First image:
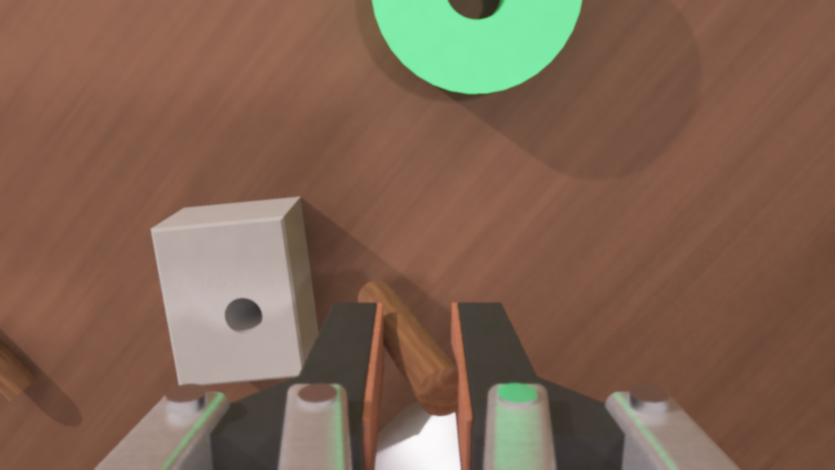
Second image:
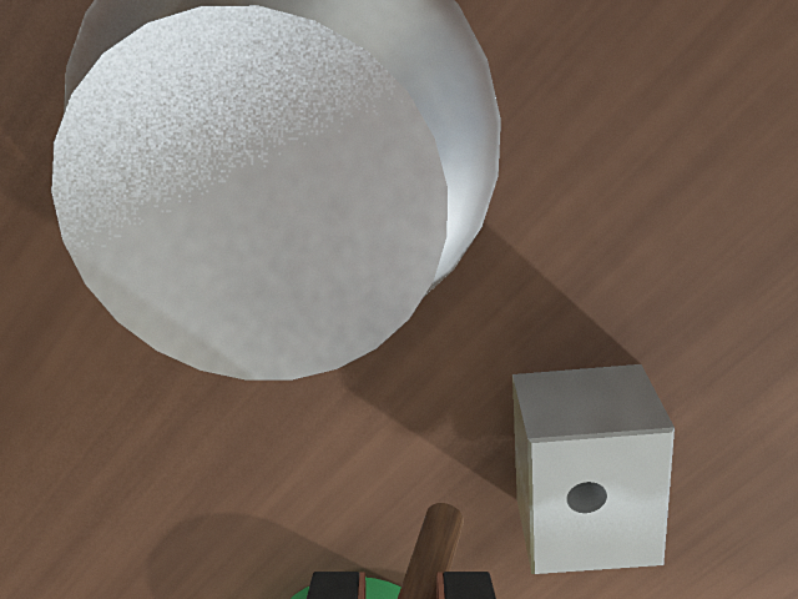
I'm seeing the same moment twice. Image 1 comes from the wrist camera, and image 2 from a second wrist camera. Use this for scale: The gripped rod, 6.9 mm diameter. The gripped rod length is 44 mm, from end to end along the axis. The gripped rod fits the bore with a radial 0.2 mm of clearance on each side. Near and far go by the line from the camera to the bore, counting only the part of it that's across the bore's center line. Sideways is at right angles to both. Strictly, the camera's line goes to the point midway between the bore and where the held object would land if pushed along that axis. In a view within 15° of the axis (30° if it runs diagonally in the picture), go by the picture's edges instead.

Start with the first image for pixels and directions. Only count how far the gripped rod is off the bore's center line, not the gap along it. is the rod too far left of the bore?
no
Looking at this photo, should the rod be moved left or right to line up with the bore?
It should be moved left.
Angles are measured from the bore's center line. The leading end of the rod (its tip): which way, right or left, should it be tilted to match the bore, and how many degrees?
Right, 13°
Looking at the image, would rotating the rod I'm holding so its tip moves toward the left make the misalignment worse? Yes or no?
Yes
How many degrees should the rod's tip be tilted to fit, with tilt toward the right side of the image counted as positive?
13°
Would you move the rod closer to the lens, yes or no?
No
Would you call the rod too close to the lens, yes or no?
Yes
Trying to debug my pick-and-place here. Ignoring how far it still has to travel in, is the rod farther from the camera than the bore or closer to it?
Closer
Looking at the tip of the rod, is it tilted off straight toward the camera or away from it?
Away
